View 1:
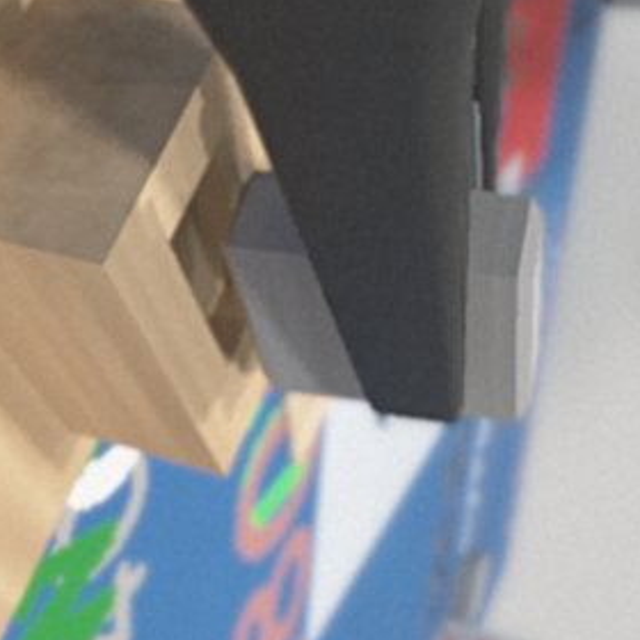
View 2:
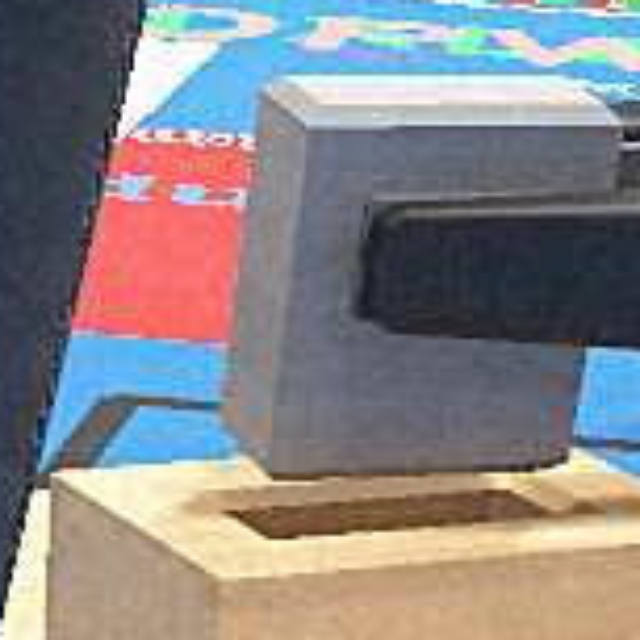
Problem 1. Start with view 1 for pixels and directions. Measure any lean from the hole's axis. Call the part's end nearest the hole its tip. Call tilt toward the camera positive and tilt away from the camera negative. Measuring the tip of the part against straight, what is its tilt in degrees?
+4°
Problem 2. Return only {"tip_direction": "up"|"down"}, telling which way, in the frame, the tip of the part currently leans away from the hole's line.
{"tip_direction": "down"}
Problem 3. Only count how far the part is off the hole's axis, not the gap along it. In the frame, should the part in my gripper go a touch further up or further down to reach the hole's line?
up
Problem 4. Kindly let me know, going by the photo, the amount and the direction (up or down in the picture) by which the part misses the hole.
Down, 1 mm
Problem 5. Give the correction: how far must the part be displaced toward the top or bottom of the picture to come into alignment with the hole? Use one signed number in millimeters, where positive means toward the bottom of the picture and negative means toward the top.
-1 mm
